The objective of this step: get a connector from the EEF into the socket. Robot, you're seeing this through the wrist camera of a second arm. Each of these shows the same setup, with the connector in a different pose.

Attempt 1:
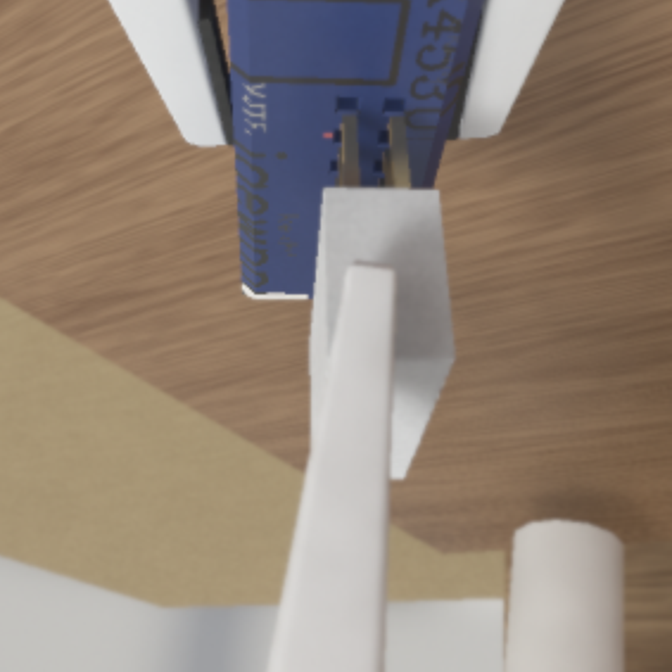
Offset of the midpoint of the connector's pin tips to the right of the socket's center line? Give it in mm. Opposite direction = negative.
0.0
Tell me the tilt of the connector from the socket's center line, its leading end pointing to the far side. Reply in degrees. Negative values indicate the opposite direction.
0
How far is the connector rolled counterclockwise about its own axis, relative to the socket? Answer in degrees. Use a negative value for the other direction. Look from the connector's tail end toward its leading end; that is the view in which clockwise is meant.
0
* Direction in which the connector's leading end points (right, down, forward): [-0.02, -0.89, 0.46]

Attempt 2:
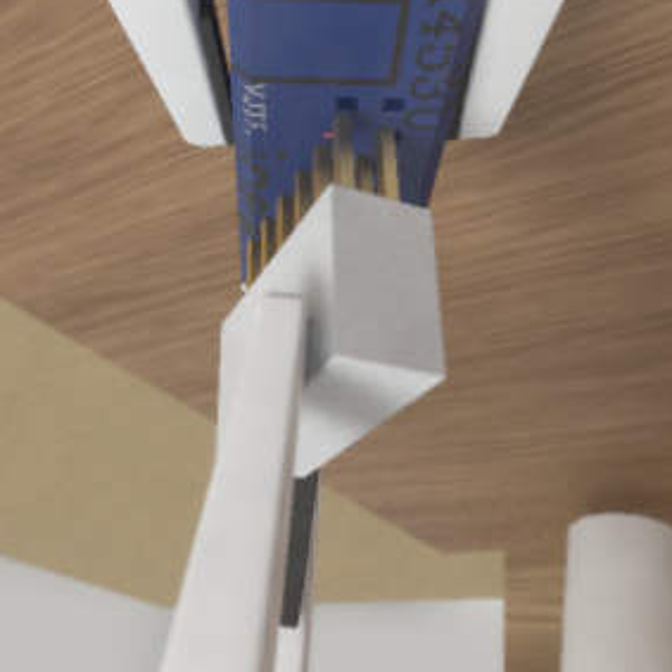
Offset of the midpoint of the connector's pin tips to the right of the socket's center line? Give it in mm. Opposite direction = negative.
-5.6
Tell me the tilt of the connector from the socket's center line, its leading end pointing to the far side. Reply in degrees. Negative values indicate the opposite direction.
-1
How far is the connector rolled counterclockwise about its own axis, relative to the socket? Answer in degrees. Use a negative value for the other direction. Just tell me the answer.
-22
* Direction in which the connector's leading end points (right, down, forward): [-0.02, -0.90, 0.44]

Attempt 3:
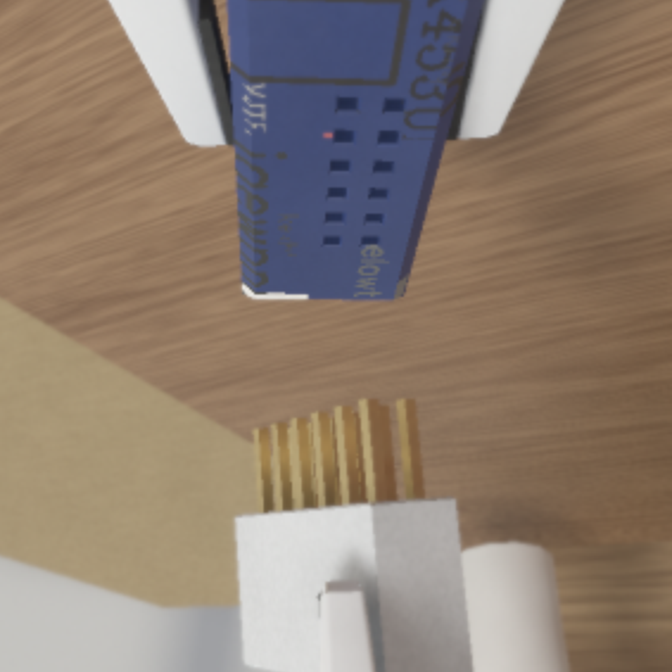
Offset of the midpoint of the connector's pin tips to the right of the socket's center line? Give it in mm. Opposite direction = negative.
-5.1
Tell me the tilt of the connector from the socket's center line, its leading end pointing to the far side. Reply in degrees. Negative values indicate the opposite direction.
-17
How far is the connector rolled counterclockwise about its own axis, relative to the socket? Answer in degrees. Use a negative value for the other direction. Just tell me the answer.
-28
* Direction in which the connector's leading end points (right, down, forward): [-0.08, -0.98, 0.19]

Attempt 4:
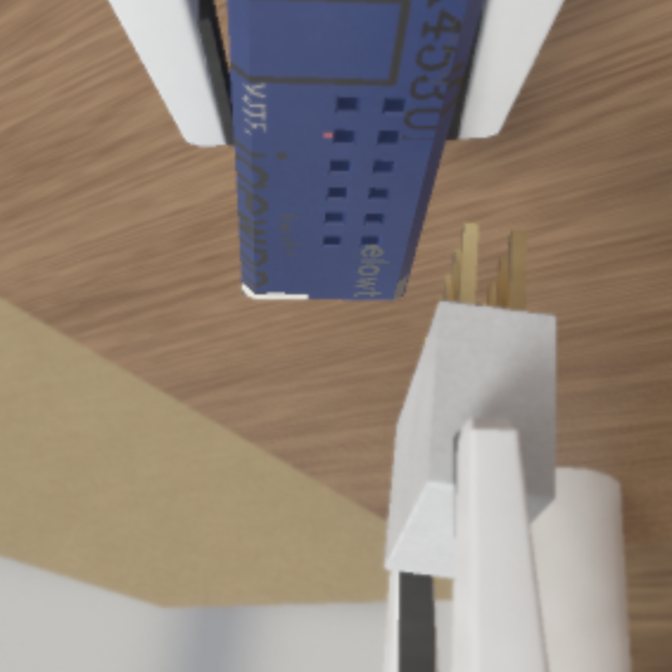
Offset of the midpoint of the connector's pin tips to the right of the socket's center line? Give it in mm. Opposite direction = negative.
11.7
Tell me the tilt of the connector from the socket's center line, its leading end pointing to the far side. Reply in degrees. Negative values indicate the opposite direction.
1
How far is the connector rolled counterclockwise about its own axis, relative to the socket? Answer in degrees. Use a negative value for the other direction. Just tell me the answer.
0
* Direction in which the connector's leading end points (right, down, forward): [0.12, -0.88, 0.46]

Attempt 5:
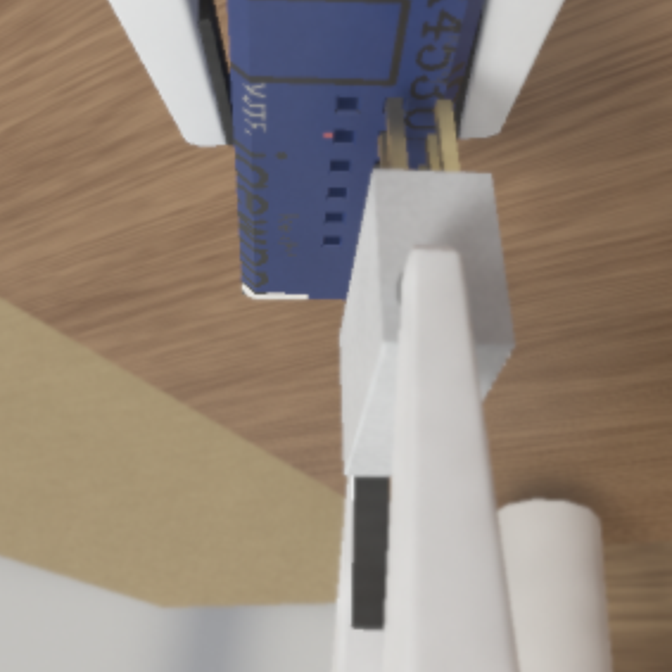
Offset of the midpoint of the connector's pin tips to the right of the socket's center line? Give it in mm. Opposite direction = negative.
4.4
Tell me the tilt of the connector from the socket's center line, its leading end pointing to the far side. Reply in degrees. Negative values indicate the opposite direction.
1
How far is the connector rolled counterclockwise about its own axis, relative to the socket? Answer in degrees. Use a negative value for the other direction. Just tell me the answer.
-1
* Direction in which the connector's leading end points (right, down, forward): [-0.02, -0.88, 0.47]

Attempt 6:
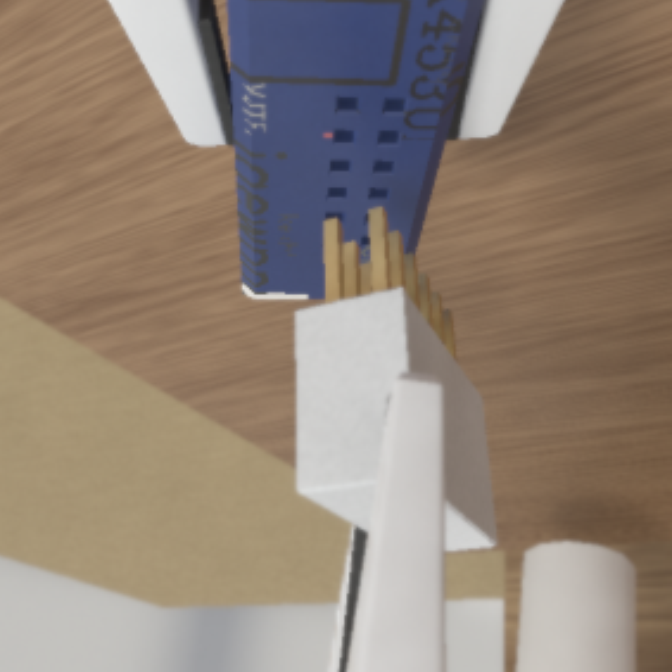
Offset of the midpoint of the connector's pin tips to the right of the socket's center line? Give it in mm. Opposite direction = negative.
3.4
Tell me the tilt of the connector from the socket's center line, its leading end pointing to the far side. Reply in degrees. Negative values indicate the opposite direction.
-3
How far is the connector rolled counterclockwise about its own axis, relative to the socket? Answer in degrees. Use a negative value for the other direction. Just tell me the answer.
26
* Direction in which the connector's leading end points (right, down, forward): [-0.02, -0.91, 0.42]
